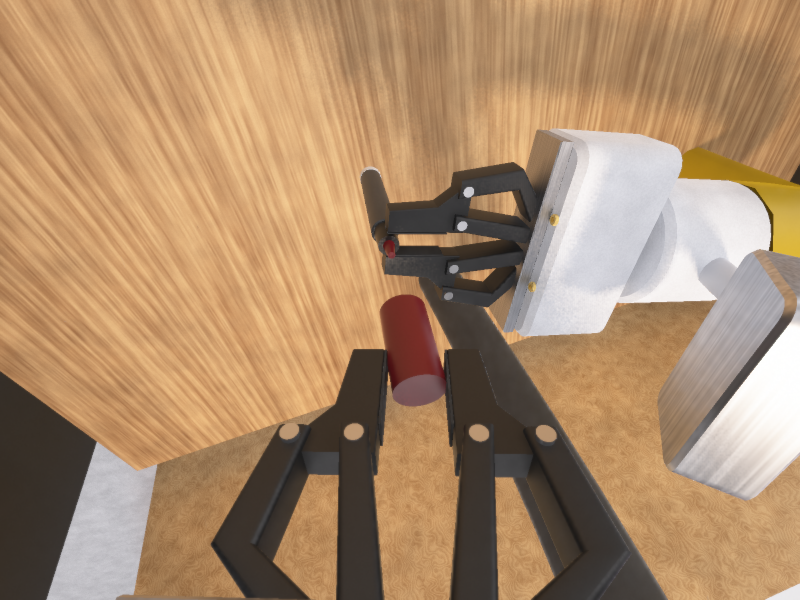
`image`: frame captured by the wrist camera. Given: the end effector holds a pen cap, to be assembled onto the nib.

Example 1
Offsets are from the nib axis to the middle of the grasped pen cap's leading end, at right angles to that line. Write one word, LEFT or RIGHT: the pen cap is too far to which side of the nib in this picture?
LEFT
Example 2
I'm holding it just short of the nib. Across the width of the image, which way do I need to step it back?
To the right.
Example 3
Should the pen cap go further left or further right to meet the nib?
right
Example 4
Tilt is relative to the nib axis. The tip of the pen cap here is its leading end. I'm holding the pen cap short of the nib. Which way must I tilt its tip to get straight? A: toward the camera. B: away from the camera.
B
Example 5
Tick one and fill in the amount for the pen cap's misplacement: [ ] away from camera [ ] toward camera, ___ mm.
Away from camera, 1 mm
